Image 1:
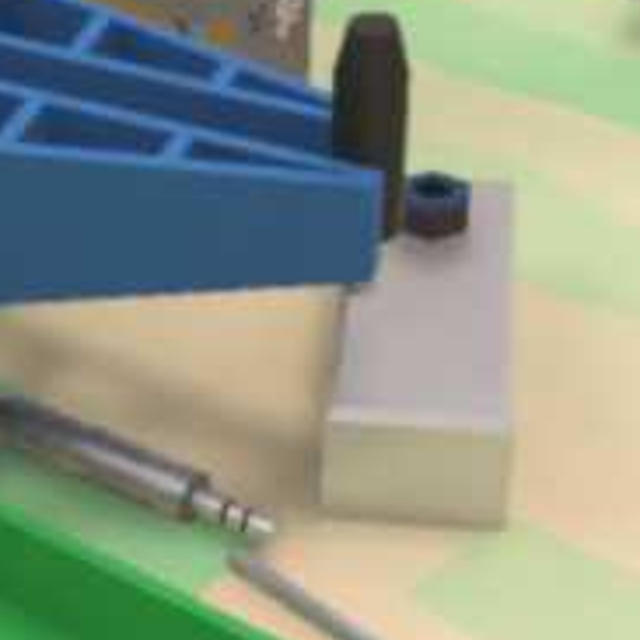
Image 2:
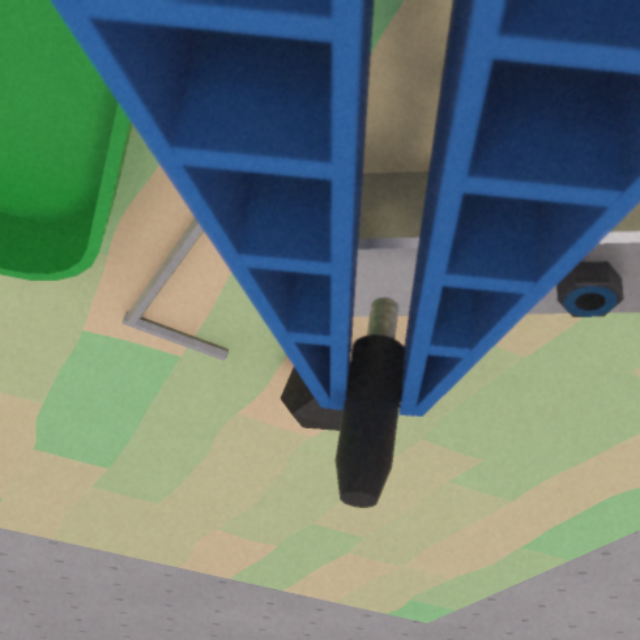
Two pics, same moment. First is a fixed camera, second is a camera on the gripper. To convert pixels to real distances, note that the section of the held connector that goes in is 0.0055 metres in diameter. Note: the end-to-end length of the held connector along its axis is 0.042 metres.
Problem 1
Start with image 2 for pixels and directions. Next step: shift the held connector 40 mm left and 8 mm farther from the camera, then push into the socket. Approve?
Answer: No. That move goes the wrong way. Tilt the held connector's rear end 2° right, pivoting on its leading end. Shift the held connector 40 mm right and 8 mm farther from the camera. Then slide it straight in.
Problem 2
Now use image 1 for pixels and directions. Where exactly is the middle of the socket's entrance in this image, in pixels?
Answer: [433, 189]
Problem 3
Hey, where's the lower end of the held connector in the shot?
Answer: [362, 290]
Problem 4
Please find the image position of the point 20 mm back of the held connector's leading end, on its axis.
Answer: [367, 169]
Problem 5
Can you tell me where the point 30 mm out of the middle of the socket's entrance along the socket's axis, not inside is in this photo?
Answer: [446, 13]
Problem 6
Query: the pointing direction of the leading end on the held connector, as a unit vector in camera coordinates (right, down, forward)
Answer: [0.05, 0.79, 0.61]
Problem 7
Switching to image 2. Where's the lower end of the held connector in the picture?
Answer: [385, 302]
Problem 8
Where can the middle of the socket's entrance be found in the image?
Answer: [590, 301]
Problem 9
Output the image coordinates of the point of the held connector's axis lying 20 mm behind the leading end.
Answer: [373, 390]
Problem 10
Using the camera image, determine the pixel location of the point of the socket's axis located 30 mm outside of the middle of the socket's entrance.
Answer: [597, 433]
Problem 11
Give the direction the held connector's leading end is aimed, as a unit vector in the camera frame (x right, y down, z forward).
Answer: [0.11, -0.86, 0.51]
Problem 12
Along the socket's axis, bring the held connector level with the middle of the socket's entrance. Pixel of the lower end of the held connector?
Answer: [387, 278]
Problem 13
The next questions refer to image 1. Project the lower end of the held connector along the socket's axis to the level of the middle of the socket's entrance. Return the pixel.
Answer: [360, 325]
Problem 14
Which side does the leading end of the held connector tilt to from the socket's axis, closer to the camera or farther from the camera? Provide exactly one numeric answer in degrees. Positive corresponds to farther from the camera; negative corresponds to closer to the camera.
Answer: 2
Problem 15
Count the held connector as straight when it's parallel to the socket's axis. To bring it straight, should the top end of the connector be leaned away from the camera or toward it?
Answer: Lean it 2 degrees away from the camera.
